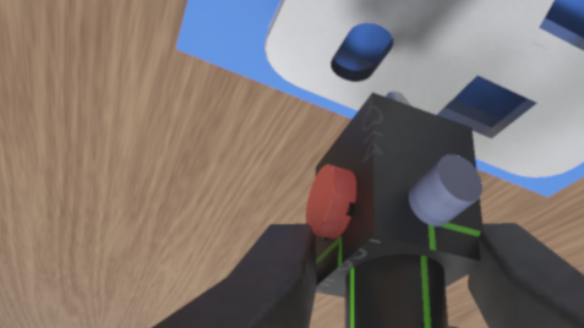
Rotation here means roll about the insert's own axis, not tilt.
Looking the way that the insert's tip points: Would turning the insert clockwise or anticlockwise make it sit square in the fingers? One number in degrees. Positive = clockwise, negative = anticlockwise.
-27.2
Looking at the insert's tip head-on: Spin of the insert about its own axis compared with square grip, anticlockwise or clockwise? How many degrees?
27.2° anticlockwise
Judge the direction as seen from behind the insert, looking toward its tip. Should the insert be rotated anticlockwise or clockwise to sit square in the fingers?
Anticlockwise
